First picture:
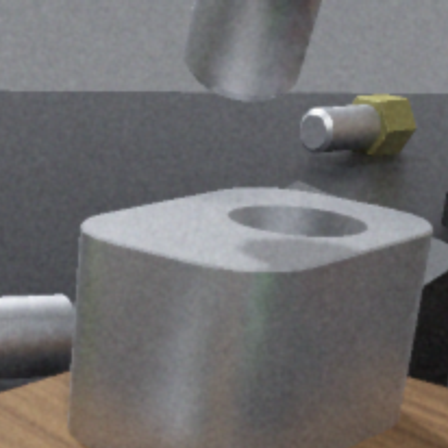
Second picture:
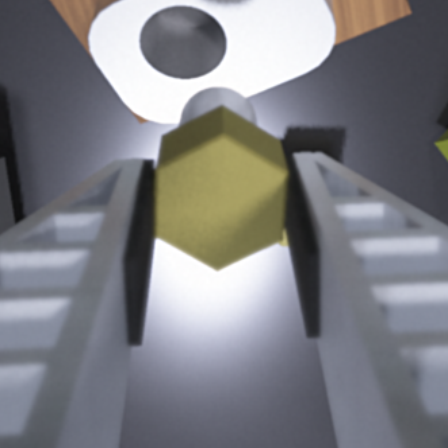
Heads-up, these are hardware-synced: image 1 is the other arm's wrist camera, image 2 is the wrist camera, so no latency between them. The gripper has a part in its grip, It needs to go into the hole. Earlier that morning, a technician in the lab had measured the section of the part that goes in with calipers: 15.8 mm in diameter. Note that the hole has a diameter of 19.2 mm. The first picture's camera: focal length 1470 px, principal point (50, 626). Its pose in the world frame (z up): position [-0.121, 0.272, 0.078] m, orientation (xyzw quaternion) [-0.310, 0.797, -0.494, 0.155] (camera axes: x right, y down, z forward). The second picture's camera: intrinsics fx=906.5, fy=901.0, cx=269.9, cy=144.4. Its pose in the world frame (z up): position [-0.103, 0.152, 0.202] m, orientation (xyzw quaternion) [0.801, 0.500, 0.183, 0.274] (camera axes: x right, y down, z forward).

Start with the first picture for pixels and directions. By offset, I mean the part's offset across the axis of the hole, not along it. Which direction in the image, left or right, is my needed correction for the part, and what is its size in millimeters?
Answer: Right, 10.4 mm
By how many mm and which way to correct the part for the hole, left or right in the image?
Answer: 10.4 mm right
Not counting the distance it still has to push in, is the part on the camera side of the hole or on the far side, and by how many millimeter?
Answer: On the far side, 2.4 mm.
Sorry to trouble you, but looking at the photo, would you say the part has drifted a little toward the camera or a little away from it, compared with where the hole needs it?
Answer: away
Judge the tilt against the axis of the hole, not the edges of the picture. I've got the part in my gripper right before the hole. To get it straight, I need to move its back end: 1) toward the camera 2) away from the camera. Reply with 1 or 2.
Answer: 2
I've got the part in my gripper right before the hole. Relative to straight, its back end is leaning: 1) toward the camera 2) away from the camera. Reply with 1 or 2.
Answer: 1
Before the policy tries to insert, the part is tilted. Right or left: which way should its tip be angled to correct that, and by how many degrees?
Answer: Right, 9 degrees
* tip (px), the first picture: (236, 77)
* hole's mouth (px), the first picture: (297, 220)
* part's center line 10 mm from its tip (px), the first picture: (256, 4)
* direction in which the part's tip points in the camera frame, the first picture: [-0.16, 0.66, 0.74]
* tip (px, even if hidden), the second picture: (217, 120)
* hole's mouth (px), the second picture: (183, 43)
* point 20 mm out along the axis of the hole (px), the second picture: (177, 97)
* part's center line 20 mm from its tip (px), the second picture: (218, 150)
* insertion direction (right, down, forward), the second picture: [-0.02, -0.62, 0.78]
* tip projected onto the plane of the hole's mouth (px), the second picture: (219, 72)
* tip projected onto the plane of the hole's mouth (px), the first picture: (222, 210)
